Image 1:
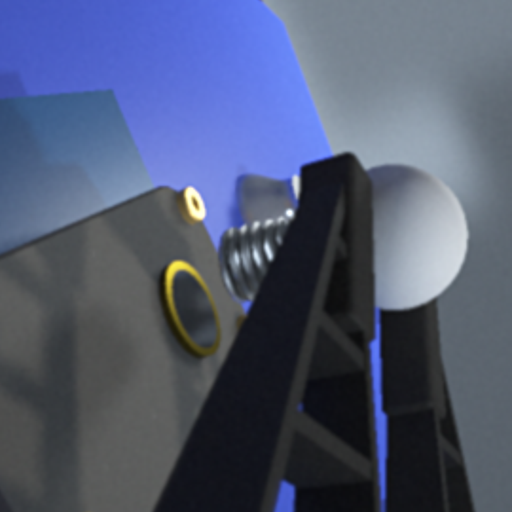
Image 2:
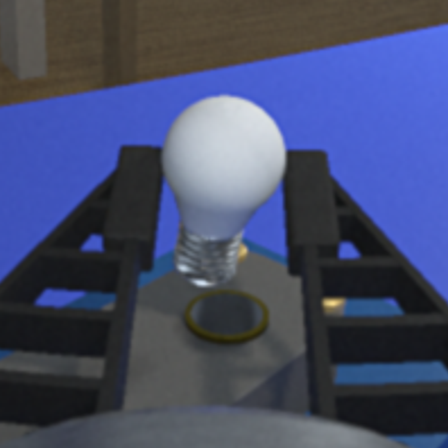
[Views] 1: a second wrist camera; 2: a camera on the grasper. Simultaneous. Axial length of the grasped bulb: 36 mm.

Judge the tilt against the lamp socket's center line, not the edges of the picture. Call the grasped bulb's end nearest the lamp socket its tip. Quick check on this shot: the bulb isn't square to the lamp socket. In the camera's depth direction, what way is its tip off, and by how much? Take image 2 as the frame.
Away from the camera, 9°
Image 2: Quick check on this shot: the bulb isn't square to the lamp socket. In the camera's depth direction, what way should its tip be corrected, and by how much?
Toward the camera, 9°
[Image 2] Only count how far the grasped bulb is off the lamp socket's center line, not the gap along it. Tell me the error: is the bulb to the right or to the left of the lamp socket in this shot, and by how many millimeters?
To the left, 4.6 millimeters
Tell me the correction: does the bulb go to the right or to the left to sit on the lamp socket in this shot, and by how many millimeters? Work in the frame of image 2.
To the right, 4.6 millimeters
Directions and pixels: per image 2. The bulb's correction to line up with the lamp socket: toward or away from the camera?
Toward
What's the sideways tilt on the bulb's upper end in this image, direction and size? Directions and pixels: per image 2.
Right, 7°
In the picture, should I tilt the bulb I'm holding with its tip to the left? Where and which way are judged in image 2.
No
